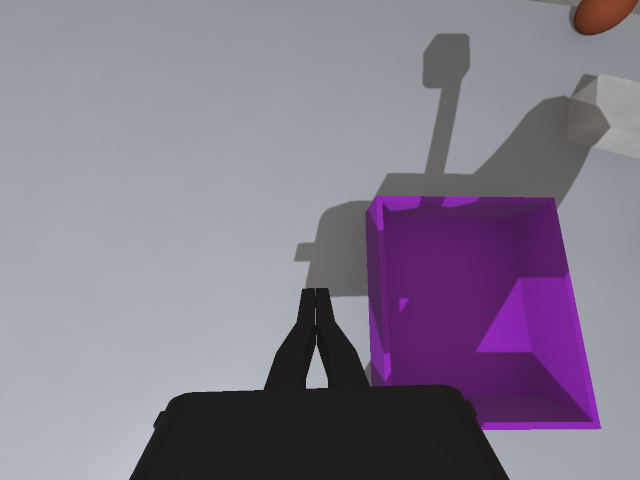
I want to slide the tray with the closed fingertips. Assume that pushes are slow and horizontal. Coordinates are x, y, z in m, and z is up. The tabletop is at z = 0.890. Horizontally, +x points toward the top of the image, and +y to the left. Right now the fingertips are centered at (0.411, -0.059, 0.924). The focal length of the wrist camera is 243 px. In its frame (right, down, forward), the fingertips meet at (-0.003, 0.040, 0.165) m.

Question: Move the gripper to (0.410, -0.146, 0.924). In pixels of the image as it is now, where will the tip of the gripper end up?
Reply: (442, 302)

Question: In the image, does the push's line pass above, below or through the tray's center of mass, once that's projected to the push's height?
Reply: Through it

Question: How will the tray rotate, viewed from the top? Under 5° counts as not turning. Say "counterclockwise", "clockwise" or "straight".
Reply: straight

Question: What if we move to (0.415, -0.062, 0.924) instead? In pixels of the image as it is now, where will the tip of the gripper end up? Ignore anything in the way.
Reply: (319, 293)

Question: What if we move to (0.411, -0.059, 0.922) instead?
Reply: (315, 299)

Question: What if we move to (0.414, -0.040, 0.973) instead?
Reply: (275, 298)

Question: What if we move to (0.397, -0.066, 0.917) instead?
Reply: (324, 320)

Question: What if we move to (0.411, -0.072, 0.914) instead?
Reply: (333, 299)

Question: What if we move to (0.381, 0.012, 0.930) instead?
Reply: (201, 349)

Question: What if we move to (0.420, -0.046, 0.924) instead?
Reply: (296, 287)

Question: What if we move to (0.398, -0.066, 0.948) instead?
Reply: (327, 325)
